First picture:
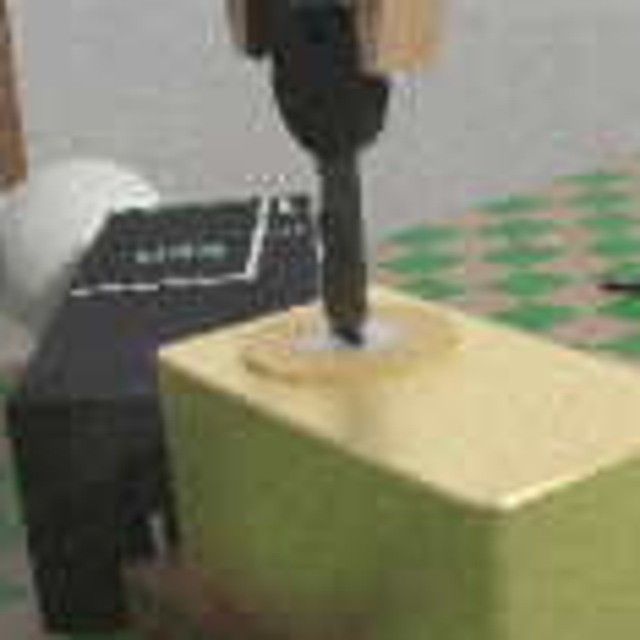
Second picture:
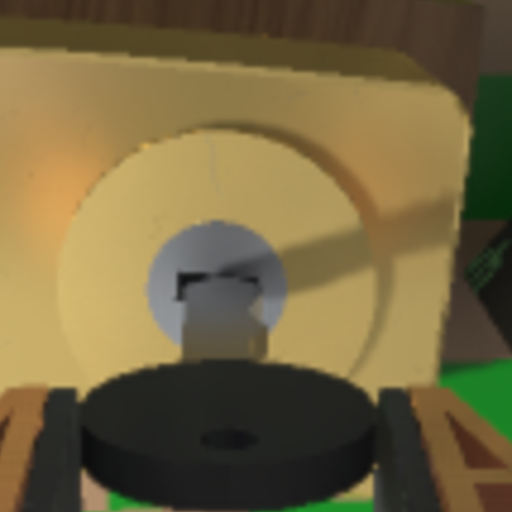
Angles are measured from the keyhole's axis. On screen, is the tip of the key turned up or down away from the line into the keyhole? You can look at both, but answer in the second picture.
up

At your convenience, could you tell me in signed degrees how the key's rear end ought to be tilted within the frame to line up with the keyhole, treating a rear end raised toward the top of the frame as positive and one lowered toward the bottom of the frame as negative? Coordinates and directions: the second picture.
+2°

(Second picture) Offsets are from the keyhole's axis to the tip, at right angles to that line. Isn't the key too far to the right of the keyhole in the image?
Yes

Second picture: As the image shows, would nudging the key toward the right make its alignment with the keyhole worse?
Yes

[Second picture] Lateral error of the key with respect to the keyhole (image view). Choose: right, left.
Right
